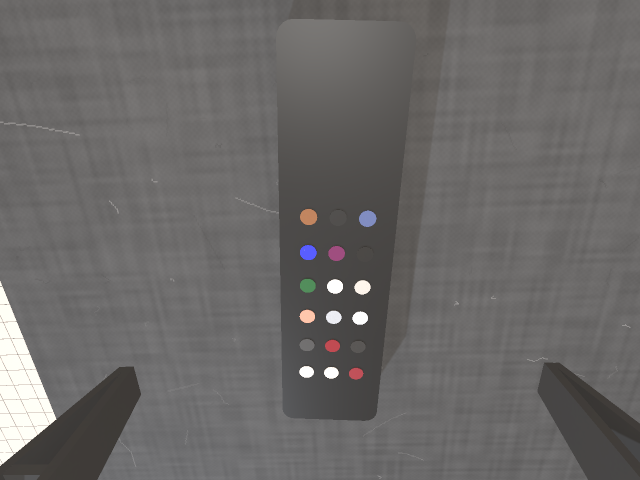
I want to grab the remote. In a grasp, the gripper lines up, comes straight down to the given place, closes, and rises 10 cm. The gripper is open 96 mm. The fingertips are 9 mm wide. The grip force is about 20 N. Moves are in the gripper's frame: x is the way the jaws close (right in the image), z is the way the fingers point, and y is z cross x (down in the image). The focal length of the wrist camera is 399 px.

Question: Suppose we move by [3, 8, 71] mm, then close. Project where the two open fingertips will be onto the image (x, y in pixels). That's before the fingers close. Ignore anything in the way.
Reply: [223, 271] and [458, 267]

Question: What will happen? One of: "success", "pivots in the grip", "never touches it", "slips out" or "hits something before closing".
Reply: never touches it

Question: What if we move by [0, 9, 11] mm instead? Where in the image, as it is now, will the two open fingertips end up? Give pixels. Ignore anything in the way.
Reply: [161, 377] and [514, 374]

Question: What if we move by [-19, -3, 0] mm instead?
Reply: [57, 372] and [459, 369]
